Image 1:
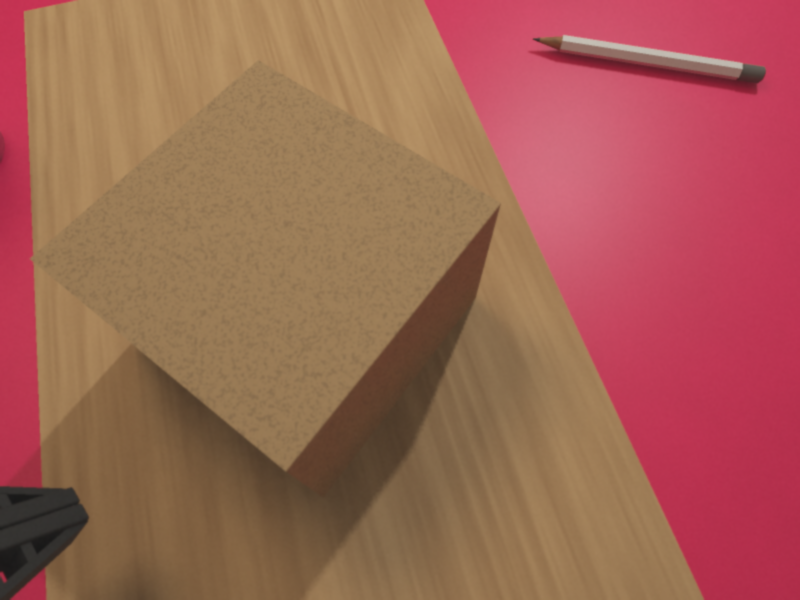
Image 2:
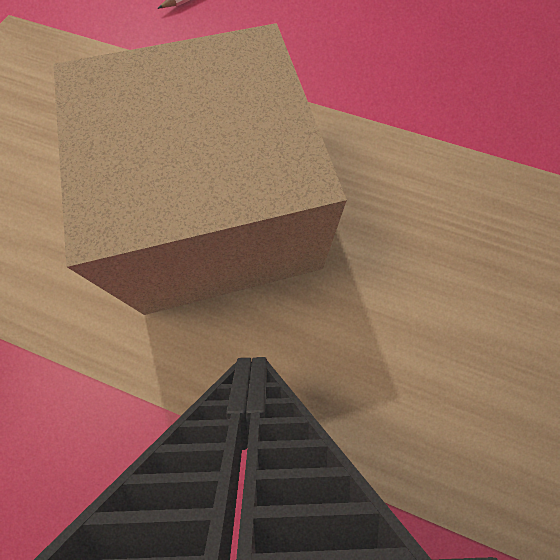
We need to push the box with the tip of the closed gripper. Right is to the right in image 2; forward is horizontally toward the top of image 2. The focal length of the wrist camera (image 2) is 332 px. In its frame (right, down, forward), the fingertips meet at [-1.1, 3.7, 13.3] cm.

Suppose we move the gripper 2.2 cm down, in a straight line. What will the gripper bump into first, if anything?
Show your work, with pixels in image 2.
Path of the gripper's tip: [252, 372] to [256, 376]
Height above the table: 3.9 cm to 1.7 cm
Nothing is in the way.
Answer: Nothing

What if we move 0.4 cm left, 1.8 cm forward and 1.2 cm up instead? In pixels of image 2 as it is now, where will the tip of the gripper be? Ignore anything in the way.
[240, 322]

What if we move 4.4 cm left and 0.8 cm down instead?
[151, 374]
